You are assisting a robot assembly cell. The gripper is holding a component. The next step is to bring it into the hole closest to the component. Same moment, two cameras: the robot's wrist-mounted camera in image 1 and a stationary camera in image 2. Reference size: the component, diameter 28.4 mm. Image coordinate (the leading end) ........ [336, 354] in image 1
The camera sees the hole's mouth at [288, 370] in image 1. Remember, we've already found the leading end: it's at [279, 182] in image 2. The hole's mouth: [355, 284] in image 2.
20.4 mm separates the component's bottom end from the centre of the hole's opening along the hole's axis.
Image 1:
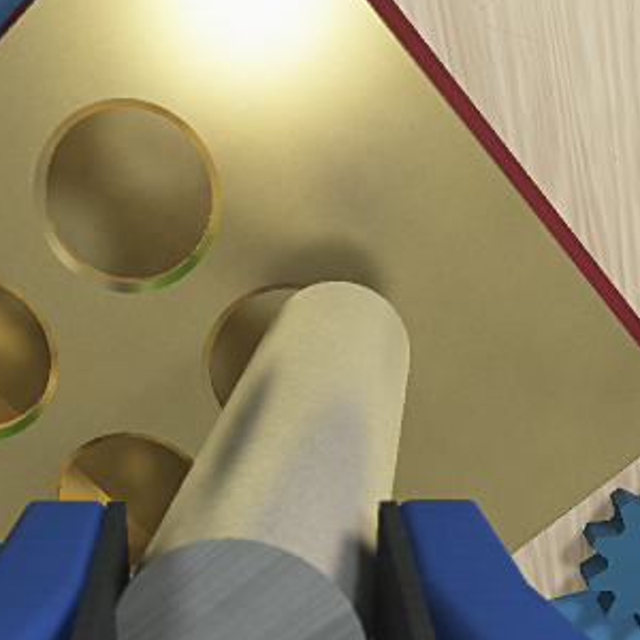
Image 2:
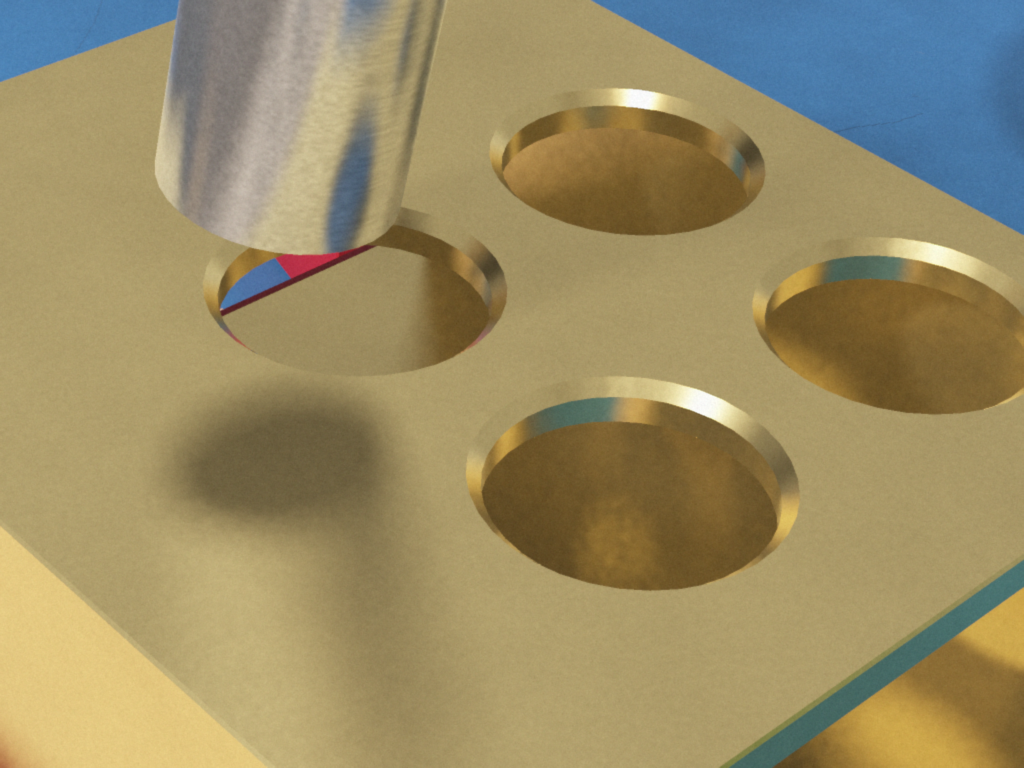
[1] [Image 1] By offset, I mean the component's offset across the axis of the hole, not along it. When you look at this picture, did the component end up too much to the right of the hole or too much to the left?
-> right

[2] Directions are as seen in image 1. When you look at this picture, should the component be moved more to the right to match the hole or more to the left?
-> left

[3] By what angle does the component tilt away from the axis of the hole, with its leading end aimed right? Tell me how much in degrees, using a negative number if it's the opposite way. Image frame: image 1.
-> +9

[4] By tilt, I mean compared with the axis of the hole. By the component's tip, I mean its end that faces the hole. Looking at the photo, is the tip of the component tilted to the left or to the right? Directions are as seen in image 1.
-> To the right.

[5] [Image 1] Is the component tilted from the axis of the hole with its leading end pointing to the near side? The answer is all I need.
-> No

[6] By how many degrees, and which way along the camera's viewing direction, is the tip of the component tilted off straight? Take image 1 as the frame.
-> 2° away from the camera

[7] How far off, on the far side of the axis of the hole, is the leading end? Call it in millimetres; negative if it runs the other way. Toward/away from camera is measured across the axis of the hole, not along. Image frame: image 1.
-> -8

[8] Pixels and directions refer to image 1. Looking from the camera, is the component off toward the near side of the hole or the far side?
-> Near side
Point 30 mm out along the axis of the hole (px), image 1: [292, 417]
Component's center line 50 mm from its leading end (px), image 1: [307, 444]
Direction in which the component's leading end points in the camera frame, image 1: [0.15, -0.46, 0.87]
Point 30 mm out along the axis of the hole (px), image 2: [360, 71]
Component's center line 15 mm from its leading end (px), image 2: [300, 69]
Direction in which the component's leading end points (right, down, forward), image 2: [-0.22, 0.78, 0.59]
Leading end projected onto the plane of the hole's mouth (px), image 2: [279, 326]
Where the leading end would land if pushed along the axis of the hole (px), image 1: [330, 327]
